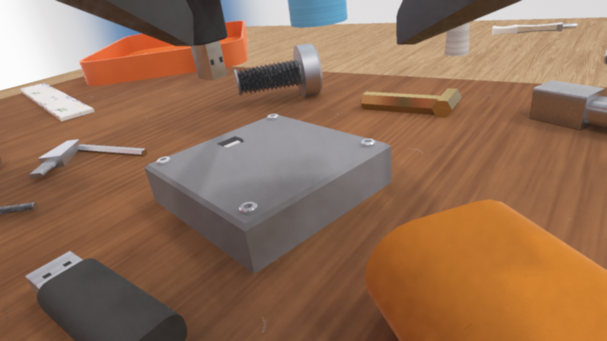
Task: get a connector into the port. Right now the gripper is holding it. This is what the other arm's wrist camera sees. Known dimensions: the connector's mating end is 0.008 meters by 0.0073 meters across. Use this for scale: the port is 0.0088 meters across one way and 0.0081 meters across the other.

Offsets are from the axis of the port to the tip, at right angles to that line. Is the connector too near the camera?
Yes
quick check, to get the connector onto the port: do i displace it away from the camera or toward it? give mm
away from the camera, 2.8 mm
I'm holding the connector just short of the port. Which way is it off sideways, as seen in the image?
Left.
